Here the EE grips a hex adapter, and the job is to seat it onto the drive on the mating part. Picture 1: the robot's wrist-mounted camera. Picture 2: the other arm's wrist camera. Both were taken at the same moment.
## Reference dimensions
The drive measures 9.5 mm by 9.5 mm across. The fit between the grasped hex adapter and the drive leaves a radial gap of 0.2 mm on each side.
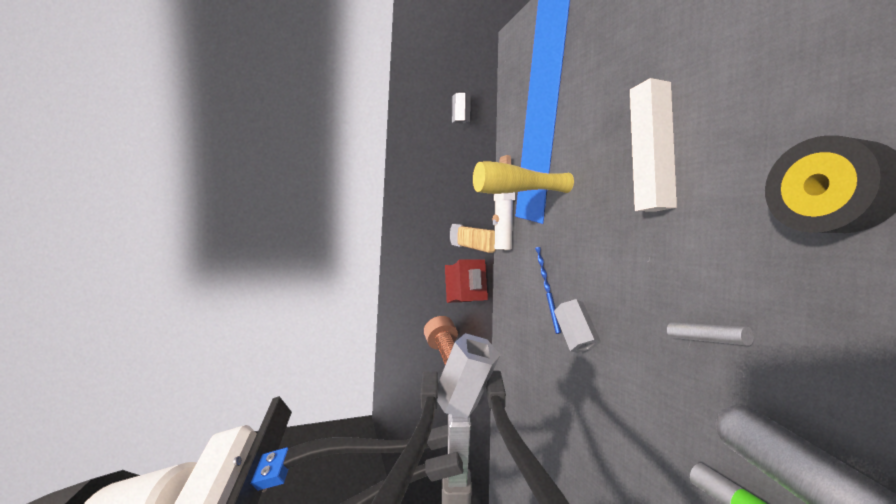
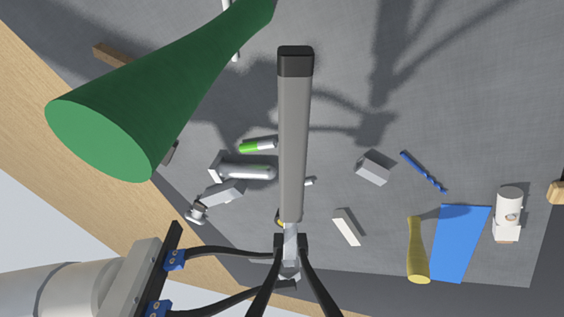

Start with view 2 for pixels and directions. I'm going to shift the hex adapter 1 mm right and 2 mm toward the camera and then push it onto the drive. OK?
Not yet. That move goes the wrong way. Tilt the hex adapter's tail end 4° left and 18° toward the camera, pivoting on its leading end. Move the hex adapter 1 mm right and 2 mm away from the camera. Then guide it straight on.
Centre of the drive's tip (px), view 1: (459, 416)
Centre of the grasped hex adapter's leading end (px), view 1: (455, 401)
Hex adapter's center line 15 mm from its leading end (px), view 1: (466, 375)
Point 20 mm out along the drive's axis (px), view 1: (460, 384)
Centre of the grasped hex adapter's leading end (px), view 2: (287, 265)
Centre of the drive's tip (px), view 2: (289, 255)
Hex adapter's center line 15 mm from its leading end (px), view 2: (289, 269)
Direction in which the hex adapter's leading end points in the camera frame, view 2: [-0.09, -0.56, -0.82]
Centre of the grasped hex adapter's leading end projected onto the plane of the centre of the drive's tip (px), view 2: (288, 257)
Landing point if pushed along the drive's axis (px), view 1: (454, 418)
